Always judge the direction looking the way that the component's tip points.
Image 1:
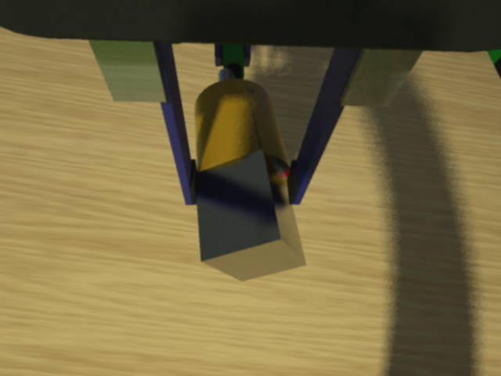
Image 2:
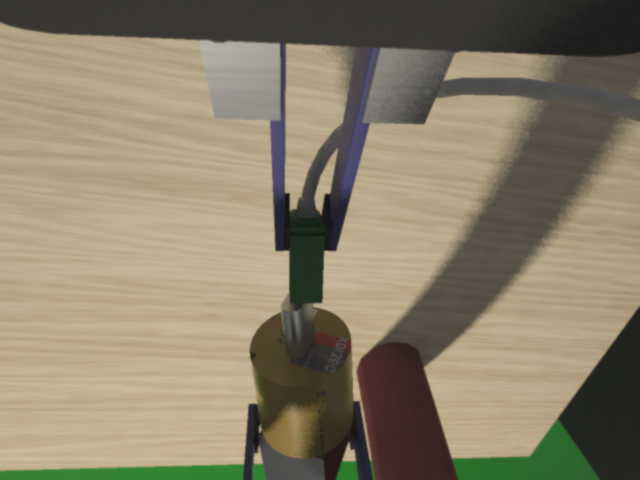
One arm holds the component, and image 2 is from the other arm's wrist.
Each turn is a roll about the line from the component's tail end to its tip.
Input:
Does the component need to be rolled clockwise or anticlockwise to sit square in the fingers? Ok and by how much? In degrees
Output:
clockwise, 25°
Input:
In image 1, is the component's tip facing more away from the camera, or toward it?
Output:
away
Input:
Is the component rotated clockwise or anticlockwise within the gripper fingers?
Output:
anticlockwise
